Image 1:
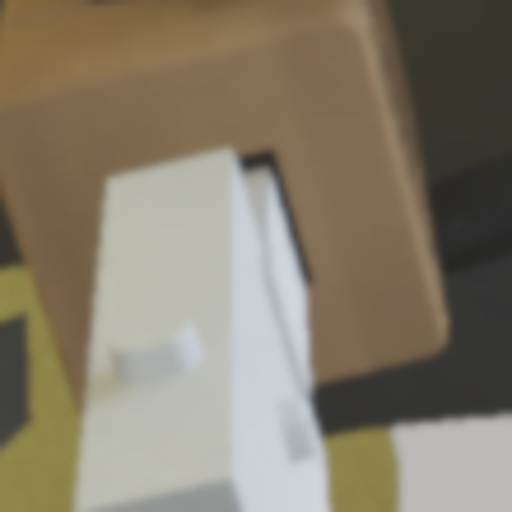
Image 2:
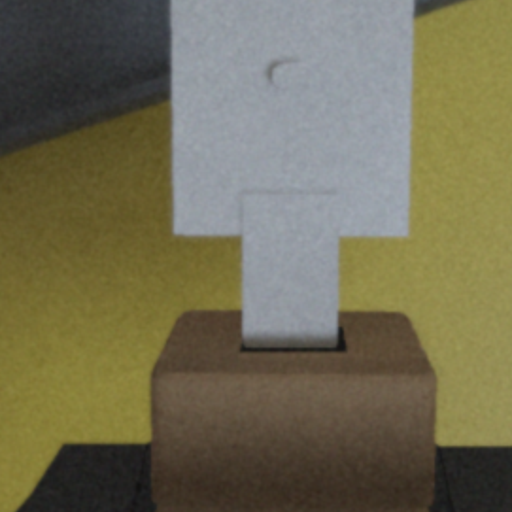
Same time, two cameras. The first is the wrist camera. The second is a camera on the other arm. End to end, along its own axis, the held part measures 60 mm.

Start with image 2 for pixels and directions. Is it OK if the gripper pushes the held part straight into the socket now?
Yes. It's lined up and straight, so push it straight in.

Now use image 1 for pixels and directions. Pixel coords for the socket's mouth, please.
(218, 235)

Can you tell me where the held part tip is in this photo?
(219, 241)

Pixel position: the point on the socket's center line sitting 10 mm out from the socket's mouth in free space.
(217, 335)

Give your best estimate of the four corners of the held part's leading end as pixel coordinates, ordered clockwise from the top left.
(133, 197), (268, 164), (303, 283), (171, 315)

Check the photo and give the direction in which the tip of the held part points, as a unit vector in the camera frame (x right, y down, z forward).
[-0.01, -0.46, 0.89]

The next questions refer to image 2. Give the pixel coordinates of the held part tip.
(290, 336)

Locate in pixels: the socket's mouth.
(293, 338)

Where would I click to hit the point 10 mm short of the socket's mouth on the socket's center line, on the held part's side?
(294, 204)

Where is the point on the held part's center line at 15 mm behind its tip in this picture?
(291, 133)

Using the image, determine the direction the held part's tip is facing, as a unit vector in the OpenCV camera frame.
[-0.01, 0.99, 0.16]

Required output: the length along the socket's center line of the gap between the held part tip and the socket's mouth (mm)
0.2

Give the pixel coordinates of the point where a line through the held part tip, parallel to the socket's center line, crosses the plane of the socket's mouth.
(290, 338)

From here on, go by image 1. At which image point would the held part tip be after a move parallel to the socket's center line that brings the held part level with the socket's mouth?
(219, 239)
